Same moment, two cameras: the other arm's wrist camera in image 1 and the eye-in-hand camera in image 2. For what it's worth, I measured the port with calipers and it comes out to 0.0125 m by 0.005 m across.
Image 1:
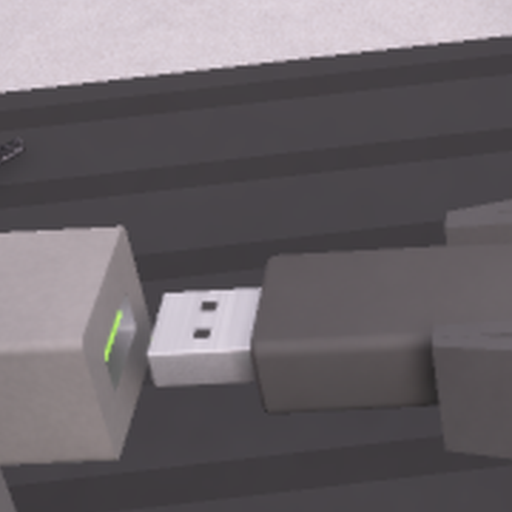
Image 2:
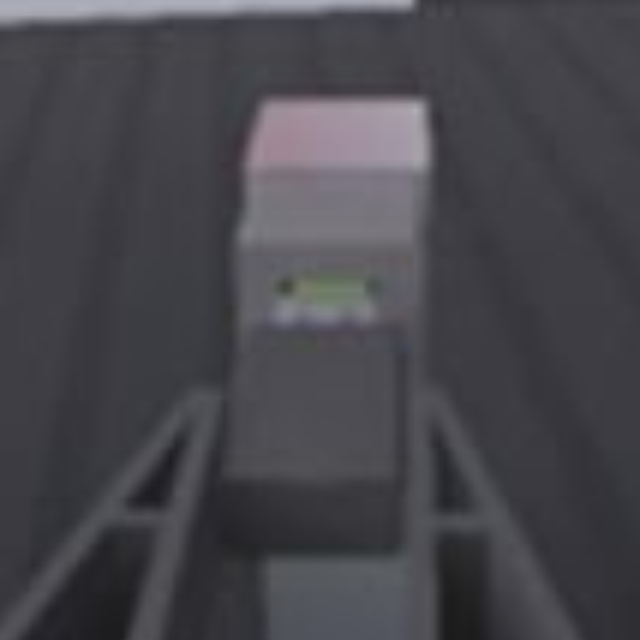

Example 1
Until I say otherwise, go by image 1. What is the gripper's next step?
It's lined up and straight, so slide it straight in.
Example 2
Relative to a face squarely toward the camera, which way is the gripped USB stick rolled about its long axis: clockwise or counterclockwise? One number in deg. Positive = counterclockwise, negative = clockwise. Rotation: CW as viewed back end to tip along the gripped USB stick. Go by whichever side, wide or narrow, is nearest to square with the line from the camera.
34
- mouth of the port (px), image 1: [120, 341]
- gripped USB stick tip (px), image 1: [159, 339]
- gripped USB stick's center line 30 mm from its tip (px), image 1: [427, 325]
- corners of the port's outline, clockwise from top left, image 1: [125, 291], [136, 328], [115, 393], [103, 355]
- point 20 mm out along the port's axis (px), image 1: [298, 333]
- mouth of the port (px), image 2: [329, 298]
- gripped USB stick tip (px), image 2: [327, 312]
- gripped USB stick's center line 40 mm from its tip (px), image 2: [314, 480]
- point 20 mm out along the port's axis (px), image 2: [321, 369]
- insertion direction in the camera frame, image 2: [-0.01, -0.33, 0.95]
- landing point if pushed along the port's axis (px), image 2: [329, 298]
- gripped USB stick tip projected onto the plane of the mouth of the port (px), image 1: [120, 341]
